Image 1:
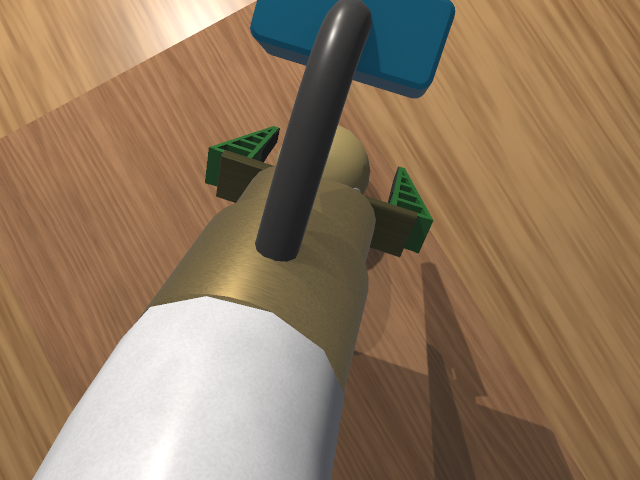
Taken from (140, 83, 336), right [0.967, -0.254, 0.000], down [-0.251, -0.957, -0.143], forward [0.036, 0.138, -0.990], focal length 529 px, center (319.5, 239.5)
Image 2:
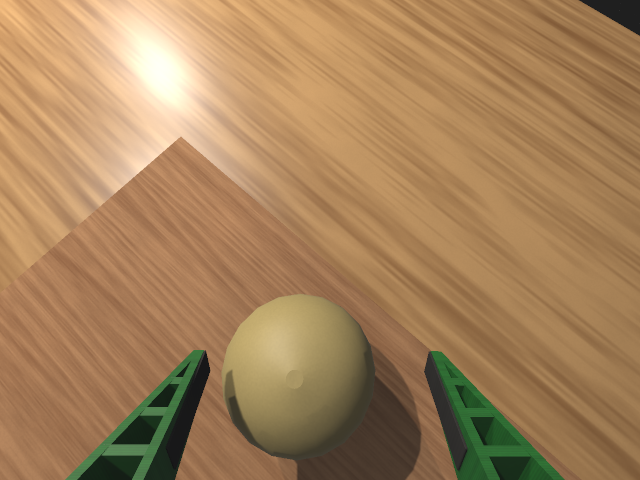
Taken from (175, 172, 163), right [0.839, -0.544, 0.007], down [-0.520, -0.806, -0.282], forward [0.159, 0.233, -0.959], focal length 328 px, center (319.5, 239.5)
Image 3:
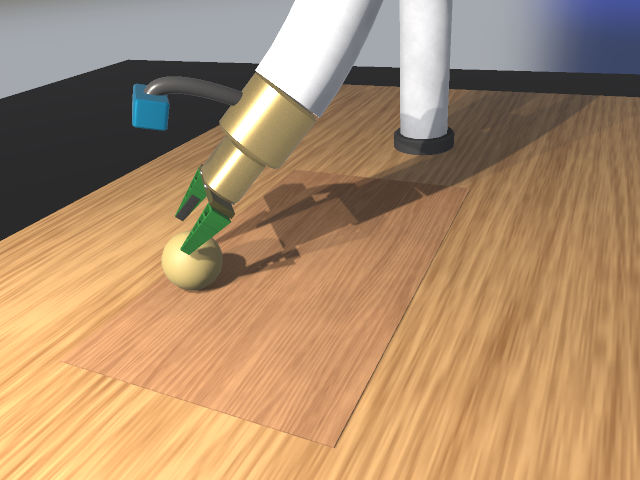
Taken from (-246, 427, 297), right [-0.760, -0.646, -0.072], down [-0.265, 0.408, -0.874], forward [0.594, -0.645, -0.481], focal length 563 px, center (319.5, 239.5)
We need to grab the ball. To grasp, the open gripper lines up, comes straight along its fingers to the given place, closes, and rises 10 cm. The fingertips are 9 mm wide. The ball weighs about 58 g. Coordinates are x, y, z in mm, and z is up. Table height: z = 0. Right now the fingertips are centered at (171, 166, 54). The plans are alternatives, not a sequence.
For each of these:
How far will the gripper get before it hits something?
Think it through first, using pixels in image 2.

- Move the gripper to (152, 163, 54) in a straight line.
Path of the gripper's tip: (317, 361) to (270, 406)
Height above the table: 54 mm to 54 mm
Nothing is in the way.
Answer: All the way

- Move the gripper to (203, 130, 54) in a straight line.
Path of the gripper's tip: (317, 361) to (470, 405)
Height above the table: 54 mm to 54 mm
After 10 mm, a finger hits the ball at (241, 380).
Answer: About 10 mm

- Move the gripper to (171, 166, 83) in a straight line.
Path of the gripper's tip: (317, 361) to (317, 370)
Height above the table: 54 mm to 83 mm
Nothing is in the way.
Answer: All the way
